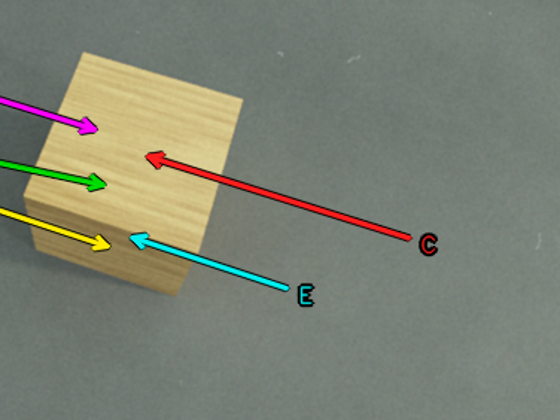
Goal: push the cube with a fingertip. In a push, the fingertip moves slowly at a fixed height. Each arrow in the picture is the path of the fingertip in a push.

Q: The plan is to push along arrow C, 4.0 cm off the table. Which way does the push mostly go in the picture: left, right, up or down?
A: left

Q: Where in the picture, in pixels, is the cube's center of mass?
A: (131, 180)

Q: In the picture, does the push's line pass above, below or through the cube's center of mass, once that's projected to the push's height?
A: Through it

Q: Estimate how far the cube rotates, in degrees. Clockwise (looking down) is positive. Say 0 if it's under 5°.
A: 0
